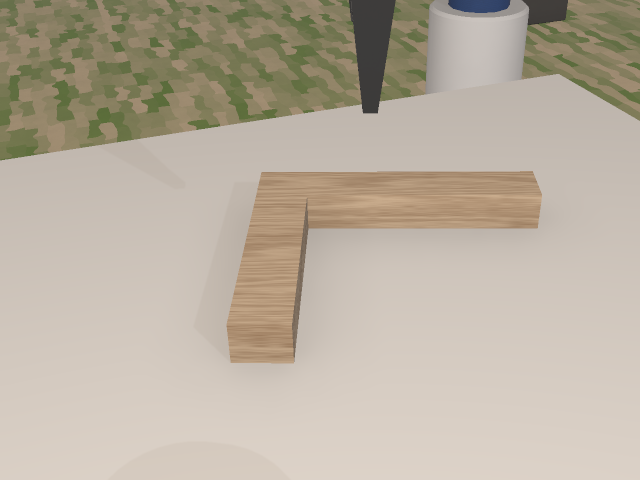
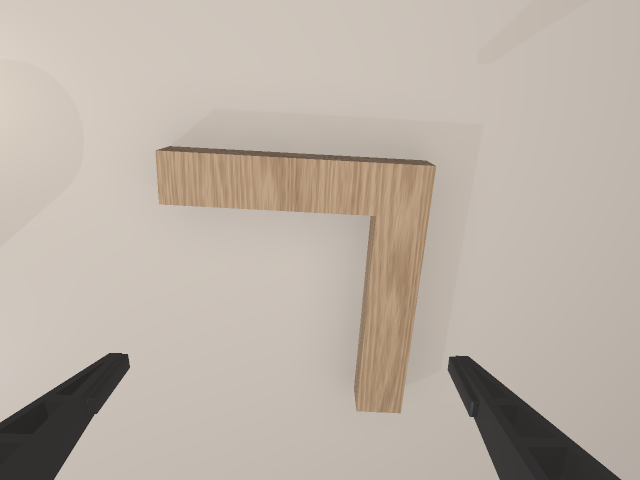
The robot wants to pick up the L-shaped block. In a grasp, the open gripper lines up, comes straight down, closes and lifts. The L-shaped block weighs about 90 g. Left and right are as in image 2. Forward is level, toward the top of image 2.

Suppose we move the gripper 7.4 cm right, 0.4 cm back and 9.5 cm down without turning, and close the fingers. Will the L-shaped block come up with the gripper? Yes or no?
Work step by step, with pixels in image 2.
Open fingertips: (337, 265) and (530, 267)
Their height above the table: 1.4 cm
Way in: clear.
The fingers overlap it by 0.7 cm from their tips.
Width at the pads: 2.7 cm
Once gripped, the pads press on it head-on.
Weight: about 90 g
Center of mass: (341, 247), 3.0 cm horizontally from the middle of where it's gripped
The pads can hold that.
Answer: Yes

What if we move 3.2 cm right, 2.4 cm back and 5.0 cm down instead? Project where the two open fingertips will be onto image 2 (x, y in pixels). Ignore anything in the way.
(251, 341) and (480, 343)

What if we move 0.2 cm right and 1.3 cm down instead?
(151, 339) and (443, 341)

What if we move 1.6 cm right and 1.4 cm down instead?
(190, 338) and (481, 340)

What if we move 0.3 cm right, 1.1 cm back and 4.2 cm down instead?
(180, 324) and (424, 326)

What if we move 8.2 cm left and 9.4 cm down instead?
(54, 260) and (249, 261)

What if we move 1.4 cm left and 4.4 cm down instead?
(141, 300) and (386, 302)

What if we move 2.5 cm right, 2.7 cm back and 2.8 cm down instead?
(225, 376) and (480, 378)
